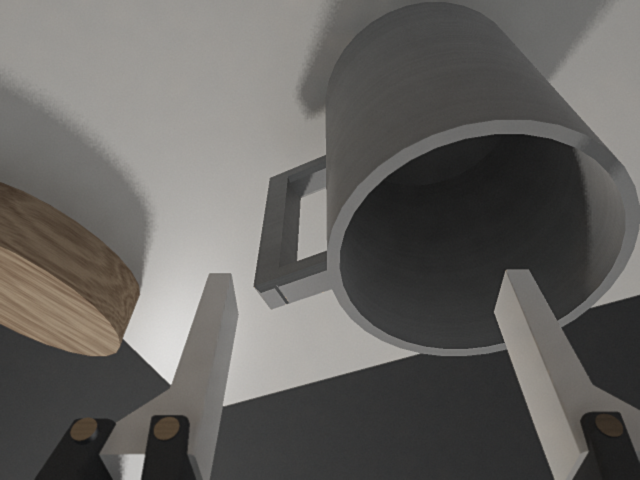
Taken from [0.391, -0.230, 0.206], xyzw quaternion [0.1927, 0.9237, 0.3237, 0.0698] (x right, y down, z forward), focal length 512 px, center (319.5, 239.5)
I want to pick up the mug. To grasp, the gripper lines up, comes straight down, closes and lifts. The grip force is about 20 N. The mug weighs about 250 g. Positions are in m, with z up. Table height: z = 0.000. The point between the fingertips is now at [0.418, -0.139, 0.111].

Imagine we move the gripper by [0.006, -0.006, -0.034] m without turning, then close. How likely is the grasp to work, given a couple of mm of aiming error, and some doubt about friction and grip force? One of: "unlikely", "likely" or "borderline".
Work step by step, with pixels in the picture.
Open fingertips: [224, 210] and [447, 207]
Their height above the table: 0.077 m
Way in: clear.
The fingers overlap it by 0.024 m from their tips.
Width at the pads: 0.003 m
Once gripped, the pads press on it head-on.
Weight: about 250 g
Center of mass: [424, 161], 0.034 m horizontally from the middle of where it's gripped
The pads can hold that.
Answer: likely

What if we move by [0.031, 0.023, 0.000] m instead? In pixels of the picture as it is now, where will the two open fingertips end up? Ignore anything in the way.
[184, 374] and [411, 372]

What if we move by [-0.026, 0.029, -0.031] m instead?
[359, 262] and [569, 260]

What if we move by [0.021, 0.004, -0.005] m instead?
[179, 312] and [422, 309]

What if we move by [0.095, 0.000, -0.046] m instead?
[32, 280] and [213, 277]

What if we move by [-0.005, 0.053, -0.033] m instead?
[330, 323] and [517, 321]

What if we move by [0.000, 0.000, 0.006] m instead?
[232, 312] and [506, 309]
